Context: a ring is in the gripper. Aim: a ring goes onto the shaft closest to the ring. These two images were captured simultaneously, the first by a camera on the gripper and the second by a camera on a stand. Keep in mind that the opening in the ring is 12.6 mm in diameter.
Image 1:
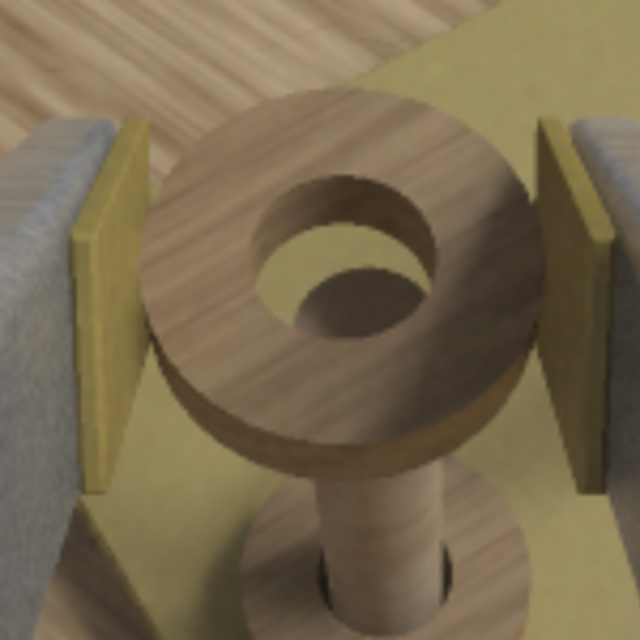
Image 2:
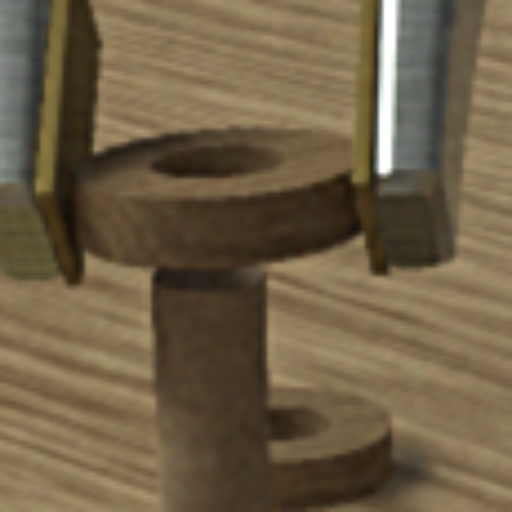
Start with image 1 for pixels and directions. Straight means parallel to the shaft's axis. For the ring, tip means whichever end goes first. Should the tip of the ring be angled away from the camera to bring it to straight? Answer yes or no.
no
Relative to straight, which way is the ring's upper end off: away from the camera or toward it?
Its upper end is off toward the camera.
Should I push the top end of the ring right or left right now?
Left
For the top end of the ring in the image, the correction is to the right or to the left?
left
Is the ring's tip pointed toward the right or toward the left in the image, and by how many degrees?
Toward the left, 3°
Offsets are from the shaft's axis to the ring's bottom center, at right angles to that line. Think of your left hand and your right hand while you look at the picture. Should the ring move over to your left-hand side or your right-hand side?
It should move over to the right-hand side.
